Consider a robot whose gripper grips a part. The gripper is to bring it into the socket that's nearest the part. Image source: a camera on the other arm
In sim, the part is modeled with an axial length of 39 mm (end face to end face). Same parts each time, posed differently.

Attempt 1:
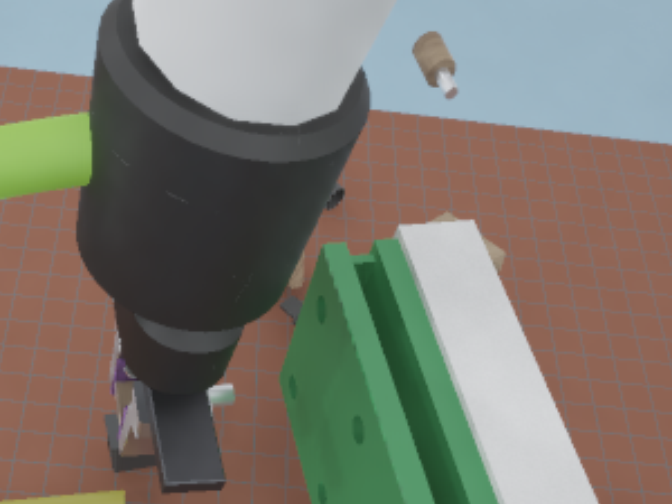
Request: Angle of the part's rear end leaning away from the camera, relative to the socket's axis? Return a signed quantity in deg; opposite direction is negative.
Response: 0
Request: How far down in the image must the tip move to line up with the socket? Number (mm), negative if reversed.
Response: 0

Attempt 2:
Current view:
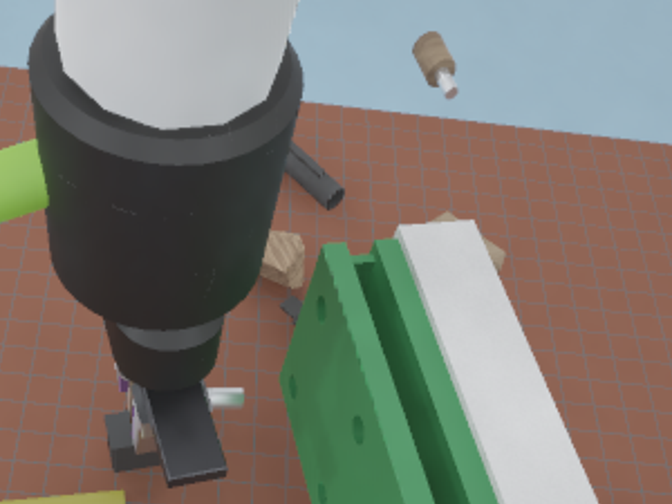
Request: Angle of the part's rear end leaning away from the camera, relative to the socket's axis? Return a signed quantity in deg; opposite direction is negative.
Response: 4
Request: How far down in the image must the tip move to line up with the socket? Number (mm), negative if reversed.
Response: -2

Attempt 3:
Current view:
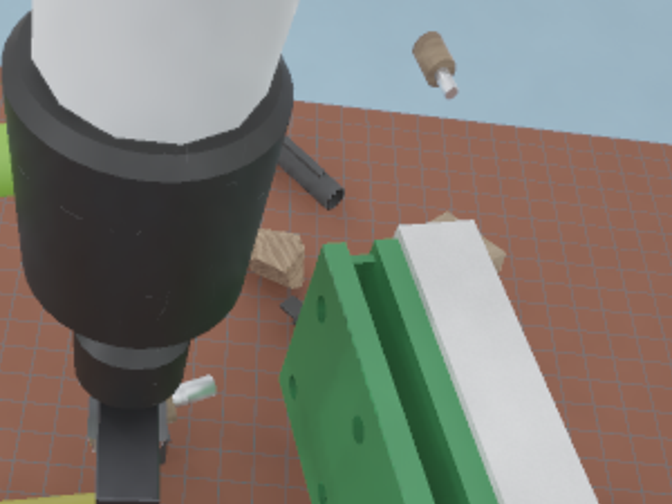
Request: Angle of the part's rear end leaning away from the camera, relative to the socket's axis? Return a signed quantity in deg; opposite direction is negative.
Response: -3
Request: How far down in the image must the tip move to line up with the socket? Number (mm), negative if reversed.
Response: 4

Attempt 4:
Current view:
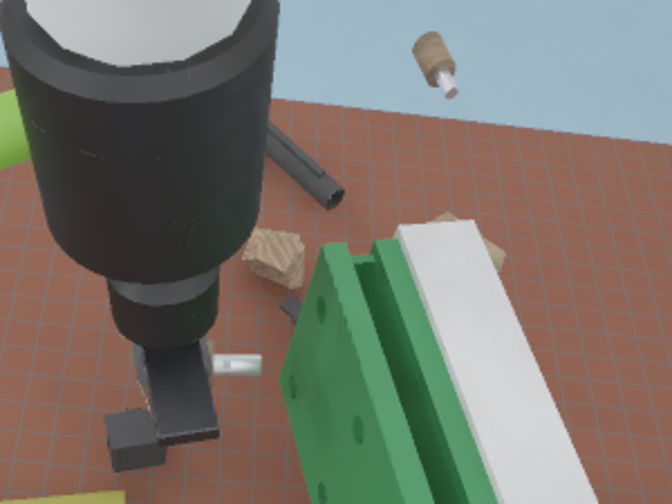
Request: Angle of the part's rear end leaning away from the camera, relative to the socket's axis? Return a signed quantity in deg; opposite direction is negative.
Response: 9
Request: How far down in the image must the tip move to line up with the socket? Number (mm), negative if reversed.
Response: 8

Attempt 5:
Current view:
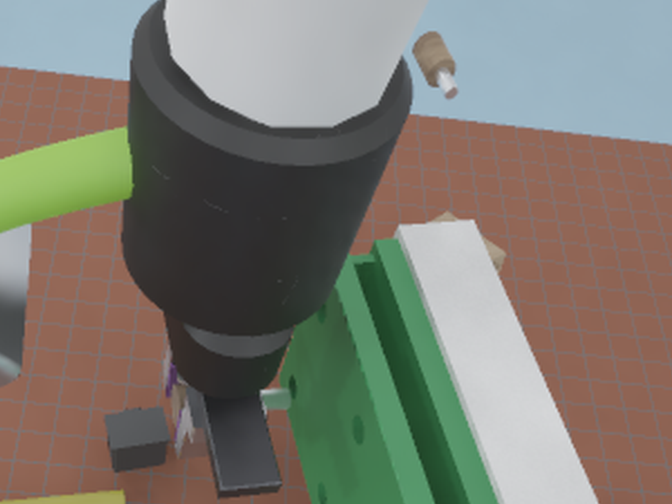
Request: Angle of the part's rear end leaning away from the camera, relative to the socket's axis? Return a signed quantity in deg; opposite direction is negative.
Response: -2
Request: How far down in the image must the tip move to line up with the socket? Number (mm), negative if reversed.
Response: -4

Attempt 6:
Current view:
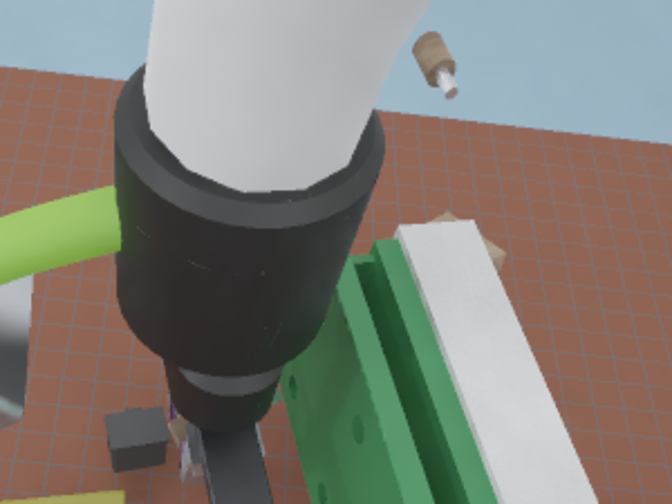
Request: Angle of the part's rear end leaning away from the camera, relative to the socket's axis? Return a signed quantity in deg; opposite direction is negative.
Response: 1
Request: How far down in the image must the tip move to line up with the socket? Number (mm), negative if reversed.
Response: -1

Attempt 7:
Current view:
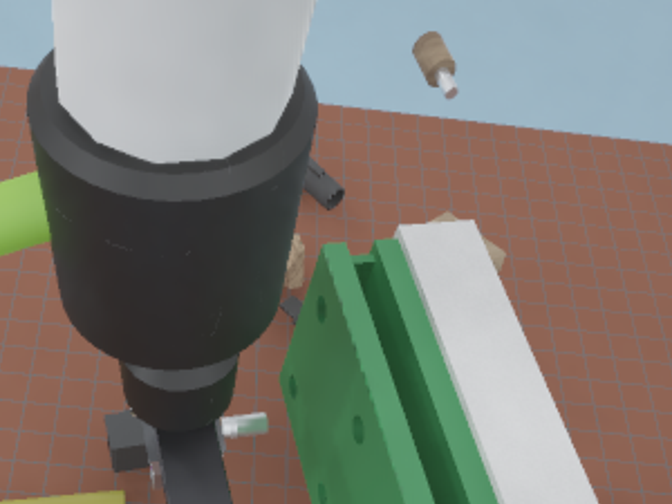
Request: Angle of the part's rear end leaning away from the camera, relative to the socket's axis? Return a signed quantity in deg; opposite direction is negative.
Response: 2
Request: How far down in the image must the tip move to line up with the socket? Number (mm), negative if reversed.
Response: -11

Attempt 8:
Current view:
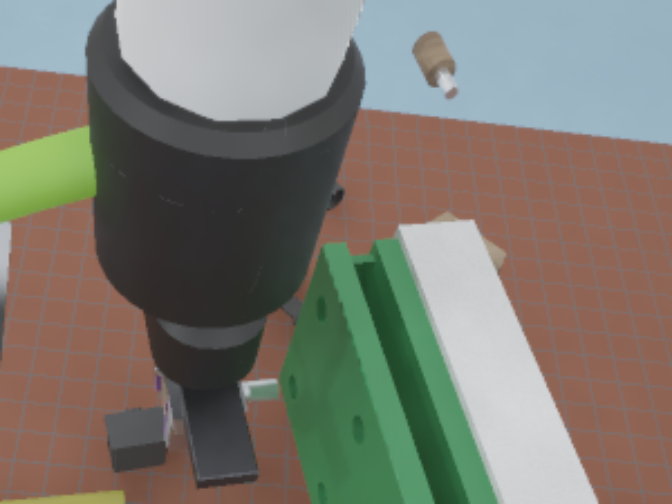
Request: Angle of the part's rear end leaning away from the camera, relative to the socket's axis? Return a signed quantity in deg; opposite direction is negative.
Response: 0
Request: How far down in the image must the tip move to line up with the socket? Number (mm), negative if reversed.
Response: 0
